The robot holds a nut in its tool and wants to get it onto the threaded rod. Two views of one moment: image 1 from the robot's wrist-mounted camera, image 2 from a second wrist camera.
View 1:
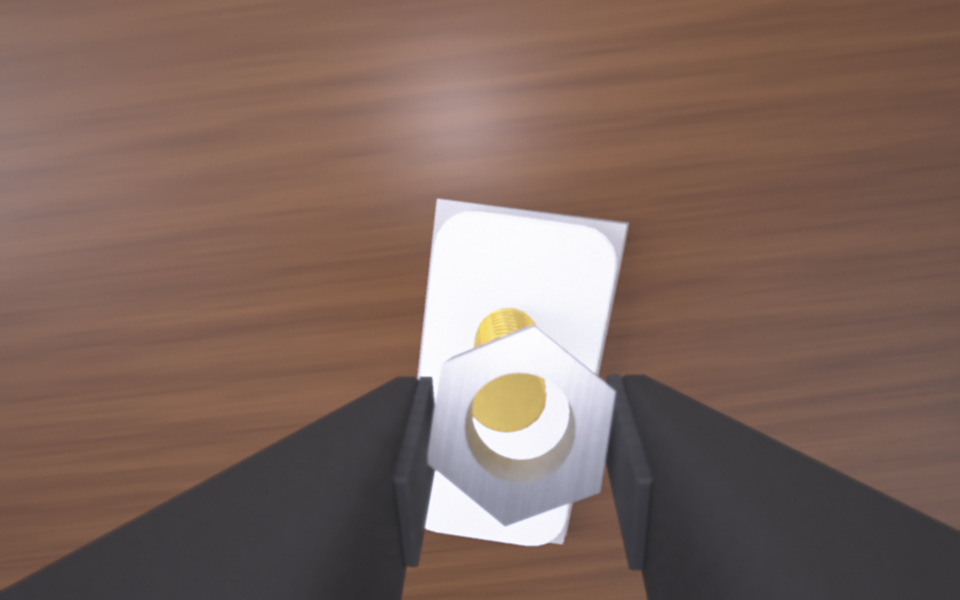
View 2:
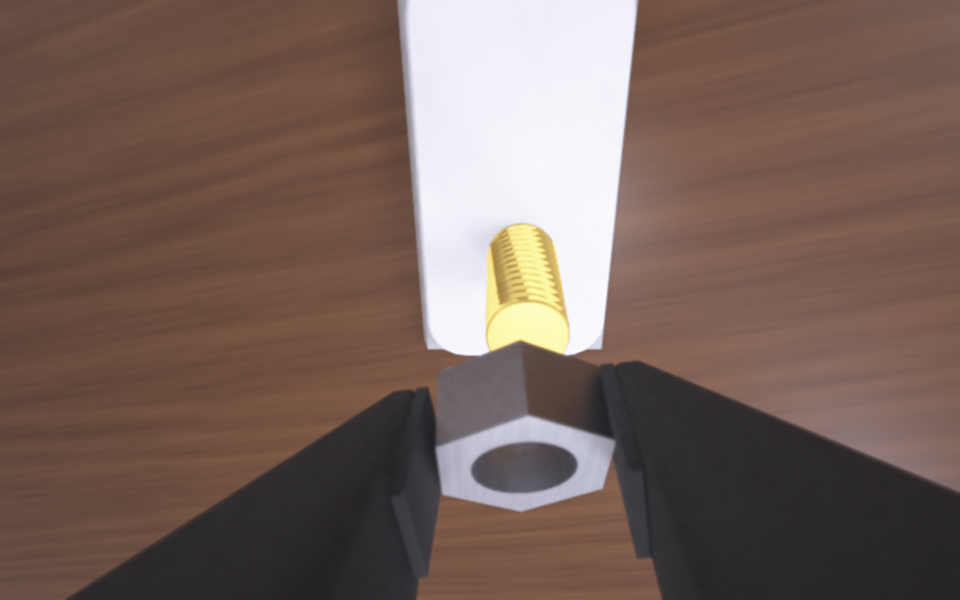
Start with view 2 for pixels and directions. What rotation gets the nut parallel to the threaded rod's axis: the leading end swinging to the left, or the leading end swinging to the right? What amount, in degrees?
2.2° right
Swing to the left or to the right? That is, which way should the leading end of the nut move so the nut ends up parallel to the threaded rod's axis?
Right
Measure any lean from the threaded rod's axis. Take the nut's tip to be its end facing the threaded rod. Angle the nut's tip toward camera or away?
away
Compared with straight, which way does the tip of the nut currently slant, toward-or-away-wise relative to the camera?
Toward the camera
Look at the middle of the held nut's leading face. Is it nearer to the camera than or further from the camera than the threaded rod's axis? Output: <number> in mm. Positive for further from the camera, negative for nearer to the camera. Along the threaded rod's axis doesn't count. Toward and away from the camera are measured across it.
3.3
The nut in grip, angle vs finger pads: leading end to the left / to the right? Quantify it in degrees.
0.6° left
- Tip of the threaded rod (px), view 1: [505, 397]
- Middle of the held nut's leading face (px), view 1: [520, 410]
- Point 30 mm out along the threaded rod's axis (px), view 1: [502, 488]
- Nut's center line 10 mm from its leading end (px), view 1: [519, 422]
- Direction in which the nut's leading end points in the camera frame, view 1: [0.08, 0.00, 1.00]
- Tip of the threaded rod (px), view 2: [527, 337]
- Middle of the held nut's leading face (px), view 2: [517, 394]
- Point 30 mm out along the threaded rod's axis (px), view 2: [536, 460]
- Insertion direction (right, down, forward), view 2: [0.03, -0.52, 0.86]
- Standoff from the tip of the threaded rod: 11.7 mm
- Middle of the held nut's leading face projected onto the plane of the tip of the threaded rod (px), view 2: [515, 353]
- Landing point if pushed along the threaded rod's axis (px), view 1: [519, 382]
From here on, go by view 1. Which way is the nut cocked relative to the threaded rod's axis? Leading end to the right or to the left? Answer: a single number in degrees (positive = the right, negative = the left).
1.0
